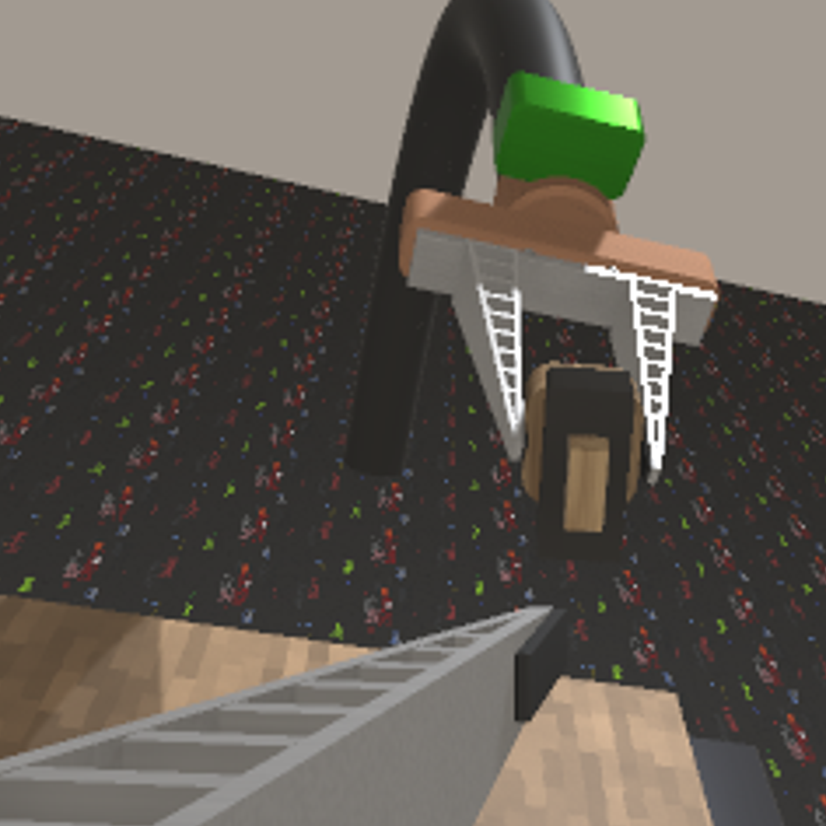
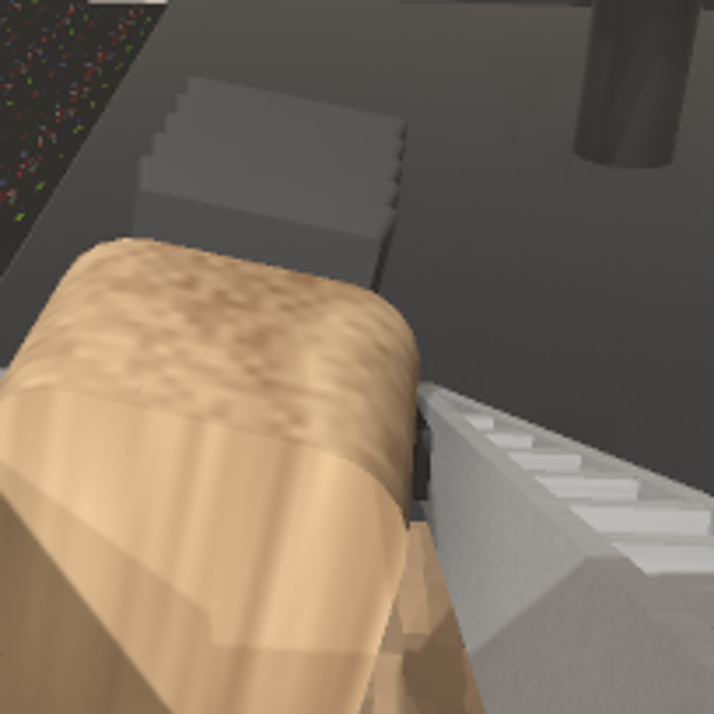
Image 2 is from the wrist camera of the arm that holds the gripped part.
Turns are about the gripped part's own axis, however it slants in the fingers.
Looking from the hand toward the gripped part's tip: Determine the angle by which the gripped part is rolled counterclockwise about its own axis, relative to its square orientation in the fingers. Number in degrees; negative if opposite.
-8.5
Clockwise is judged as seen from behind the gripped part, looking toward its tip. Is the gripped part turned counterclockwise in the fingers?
No
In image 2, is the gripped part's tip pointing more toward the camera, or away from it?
Away
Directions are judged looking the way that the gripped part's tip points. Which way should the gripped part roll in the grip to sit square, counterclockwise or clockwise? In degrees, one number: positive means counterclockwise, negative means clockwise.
8.5
